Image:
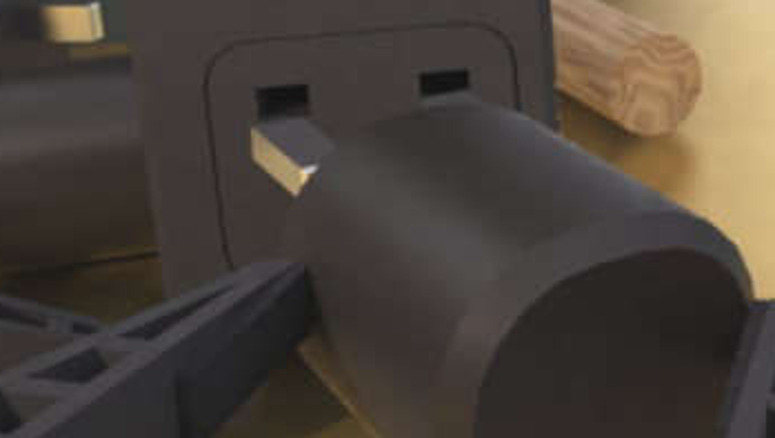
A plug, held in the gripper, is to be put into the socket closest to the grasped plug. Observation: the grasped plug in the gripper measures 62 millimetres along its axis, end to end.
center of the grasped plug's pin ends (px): [364, 191]
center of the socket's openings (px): [371, 158]
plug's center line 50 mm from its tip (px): [560, 348]
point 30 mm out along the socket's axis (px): [363, 238]
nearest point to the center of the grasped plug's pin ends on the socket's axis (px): [366, 208]
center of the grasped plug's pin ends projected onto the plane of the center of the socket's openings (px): [370, 143]
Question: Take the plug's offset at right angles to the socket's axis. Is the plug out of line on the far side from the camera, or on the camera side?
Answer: On the camera side, 2 mm.
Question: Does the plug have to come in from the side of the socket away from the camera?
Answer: No
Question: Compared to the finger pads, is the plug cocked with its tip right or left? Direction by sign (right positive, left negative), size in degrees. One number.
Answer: -44
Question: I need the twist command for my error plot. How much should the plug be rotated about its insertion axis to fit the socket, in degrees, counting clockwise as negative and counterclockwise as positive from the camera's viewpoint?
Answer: 3°
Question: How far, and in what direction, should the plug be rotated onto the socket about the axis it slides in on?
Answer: 3 degrees counterclockwise
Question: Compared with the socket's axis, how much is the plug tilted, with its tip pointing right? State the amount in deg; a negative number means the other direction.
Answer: -25
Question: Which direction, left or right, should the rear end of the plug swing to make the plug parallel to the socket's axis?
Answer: left
